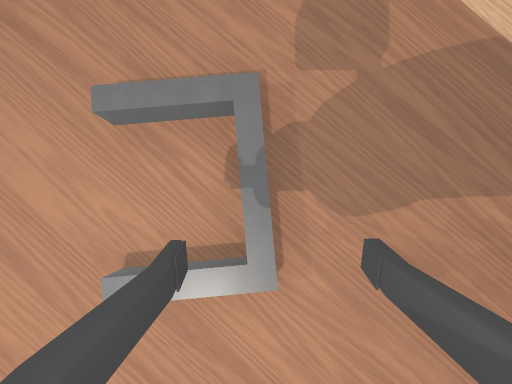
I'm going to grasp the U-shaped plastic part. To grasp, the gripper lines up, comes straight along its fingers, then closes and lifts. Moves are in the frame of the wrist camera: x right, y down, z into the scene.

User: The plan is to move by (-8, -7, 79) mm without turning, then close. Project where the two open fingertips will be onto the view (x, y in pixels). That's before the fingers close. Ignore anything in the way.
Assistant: (203, 220) and (309, 219)

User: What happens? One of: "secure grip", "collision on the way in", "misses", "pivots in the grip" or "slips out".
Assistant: secure grip
